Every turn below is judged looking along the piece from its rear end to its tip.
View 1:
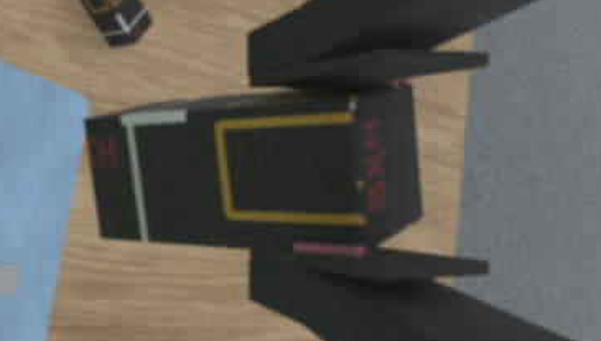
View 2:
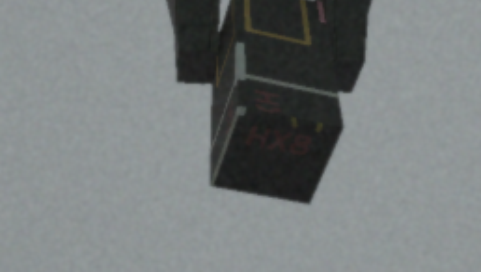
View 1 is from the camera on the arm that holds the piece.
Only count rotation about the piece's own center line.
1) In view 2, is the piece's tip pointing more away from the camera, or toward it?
toward
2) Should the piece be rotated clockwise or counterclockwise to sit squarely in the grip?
clockwise
